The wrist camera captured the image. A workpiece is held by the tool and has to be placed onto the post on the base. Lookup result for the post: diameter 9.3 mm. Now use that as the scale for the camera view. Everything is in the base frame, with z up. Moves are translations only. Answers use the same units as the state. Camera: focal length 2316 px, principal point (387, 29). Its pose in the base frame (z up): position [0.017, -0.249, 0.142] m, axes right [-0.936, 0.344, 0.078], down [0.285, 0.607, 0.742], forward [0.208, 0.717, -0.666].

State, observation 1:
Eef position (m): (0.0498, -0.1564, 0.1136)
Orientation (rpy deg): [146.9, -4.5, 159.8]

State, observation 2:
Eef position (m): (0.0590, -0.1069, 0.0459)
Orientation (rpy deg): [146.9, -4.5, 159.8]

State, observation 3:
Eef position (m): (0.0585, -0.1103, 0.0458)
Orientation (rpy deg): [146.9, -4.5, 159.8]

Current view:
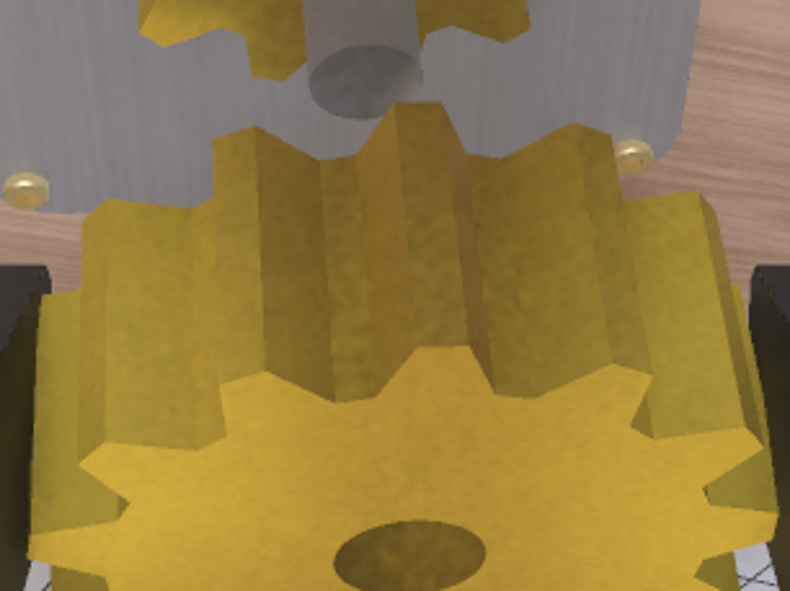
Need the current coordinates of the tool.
(0.0585, -0.1103, 0.0458)
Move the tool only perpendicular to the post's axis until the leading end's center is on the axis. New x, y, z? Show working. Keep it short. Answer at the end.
Now at (0.0585, -0.1103, 0.0458)
Move by (0.0001, 0.0002, 0.0000)
x: 0.0585 + 0.0001 = 0.0586
y: -0.1103 + 0.0002 = -0.1101
z: 0.0458 + 0.0000 = 0.0458
Answer: (0.0586, -0.1101, 0.0458)
